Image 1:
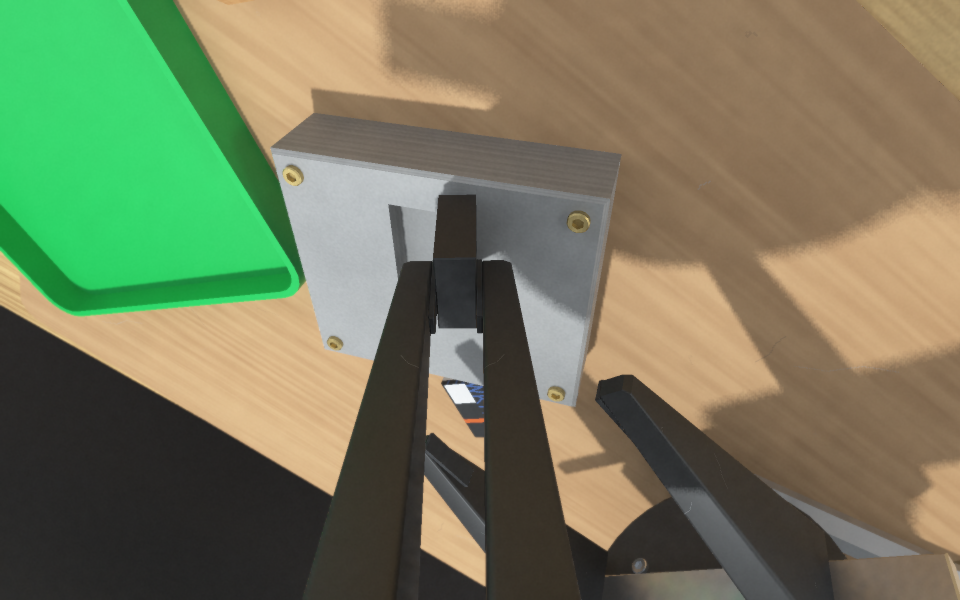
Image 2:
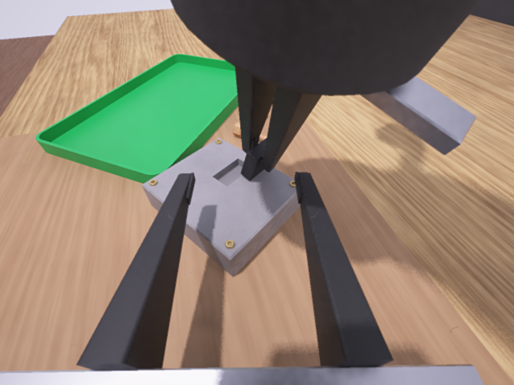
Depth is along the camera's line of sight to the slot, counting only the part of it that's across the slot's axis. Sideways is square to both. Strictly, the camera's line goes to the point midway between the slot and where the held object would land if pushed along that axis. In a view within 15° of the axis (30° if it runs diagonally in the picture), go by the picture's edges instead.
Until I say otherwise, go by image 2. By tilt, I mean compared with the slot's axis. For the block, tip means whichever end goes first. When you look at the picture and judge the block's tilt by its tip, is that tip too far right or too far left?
The tip is too far left.

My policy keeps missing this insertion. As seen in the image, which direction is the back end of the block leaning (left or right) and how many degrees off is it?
Right, 12 degrees

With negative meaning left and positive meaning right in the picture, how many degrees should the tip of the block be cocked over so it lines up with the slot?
12°

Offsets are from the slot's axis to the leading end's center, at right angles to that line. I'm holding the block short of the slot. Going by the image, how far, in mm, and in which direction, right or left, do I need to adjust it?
14.0 mm, left

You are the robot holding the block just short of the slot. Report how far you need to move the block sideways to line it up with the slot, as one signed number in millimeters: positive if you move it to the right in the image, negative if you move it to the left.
-14.0 mm

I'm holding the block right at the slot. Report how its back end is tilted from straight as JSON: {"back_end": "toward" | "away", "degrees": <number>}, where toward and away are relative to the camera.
{"back_end": "toward", "degrees": 13}

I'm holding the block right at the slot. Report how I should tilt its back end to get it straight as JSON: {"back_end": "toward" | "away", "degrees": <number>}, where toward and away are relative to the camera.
{"back_end": "away", "degrees": 13}

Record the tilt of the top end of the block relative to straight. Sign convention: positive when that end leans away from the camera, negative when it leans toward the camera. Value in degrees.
-13°
